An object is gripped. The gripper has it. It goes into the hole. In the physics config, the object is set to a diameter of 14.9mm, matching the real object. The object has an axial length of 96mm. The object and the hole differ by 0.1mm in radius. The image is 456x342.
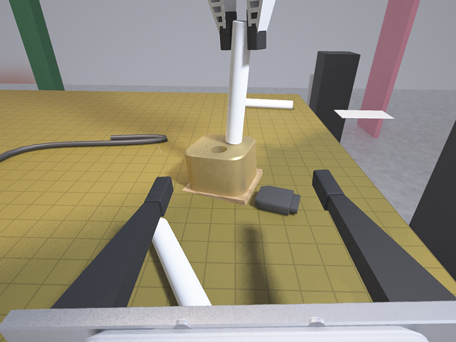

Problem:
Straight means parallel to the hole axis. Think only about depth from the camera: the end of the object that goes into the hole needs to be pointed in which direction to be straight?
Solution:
Toward the camera

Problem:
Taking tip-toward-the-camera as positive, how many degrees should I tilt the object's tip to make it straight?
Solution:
6 degrees

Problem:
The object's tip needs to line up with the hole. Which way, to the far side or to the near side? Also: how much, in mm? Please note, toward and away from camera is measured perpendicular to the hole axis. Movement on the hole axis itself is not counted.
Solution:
15.4 mm to the near side

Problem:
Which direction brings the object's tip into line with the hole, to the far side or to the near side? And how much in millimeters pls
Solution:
15.4 mm to the near side

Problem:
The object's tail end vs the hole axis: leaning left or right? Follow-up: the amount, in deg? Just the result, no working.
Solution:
7 degrees right
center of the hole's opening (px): (218, 149)
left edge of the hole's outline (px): (209, 150)
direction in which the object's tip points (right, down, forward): [-0.06, 0.83, 0.55]
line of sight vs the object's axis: 63 degrees
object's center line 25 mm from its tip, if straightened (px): (231, 113)
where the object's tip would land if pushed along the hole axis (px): (233, 141)
